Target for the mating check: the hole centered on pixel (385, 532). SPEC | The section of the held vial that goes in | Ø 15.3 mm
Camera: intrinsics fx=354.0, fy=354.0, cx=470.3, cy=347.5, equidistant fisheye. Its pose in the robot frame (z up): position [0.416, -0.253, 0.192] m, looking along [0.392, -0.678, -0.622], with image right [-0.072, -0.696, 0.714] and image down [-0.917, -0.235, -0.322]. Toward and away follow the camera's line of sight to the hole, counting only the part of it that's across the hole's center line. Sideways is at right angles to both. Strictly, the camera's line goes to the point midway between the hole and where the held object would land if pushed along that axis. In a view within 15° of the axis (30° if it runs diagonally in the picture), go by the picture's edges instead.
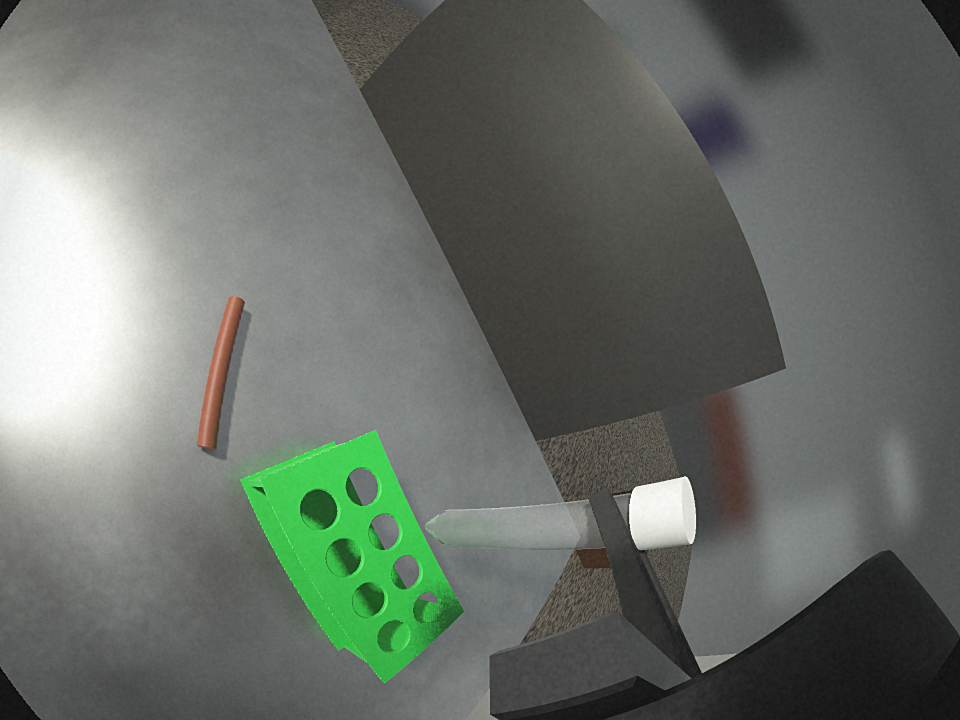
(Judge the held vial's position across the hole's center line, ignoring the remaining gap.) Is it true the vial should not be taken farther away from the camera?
Yes
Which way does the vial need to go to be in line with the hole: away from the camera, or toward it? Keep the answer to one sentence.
It needs to go toward the camera.
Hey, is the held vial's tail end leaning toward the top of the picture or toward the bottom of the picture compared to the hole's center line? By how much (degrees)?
0°
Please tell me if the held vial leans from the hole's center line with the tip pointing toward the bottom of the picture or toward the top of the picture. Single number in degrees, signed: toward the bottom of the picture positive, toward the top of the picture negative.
0
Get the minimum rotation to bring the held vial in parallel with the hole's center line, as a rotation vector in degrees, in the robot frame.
[1, -1, 0]
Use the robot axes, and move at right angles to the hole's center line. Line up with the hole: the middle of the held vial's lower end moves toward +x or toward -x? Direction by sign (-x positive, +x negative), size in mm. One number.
3.0
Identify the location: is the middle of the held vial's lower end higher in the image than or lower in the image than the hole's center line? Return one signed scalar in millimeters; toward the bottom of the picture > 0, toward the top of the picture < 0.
-4.7
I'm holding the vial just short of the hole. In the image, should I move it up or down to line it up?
down
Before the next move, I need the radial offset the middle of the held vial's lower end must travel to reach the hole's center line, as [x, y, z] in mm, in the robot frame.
[-3.0, 10.5, 0.0]
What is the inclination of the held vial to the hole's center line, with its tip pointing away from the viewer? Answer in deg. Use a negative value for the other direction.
1
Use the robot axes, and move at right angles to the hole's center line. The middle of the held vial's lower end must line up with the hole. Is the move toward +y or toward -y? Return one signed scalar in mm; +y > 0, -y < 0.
10.5
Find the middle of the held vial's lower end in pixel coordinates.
(428, 526)
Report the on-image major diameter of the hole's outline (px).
36
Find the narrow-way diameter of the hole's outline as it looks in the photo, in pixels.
32
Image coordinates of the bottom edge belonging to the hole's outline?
(384, 550)
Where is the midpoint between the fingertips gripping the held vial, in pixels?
(614, 517)
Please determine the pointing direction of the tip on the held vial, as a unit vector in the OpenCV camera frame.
[-0.70, 0.33, 0.63]
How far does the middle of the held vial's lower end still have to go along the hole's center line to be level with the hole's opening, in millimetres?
18.0 mm
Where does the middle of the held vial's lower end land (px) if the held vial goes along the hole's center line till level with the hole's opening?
(404, 524)
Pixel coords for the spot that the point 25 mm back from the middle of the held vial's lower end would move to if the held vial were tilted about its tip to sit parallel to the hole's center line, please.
(469, 528)
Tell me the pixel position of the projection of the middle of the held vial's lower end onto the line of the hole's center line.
(409, 535)
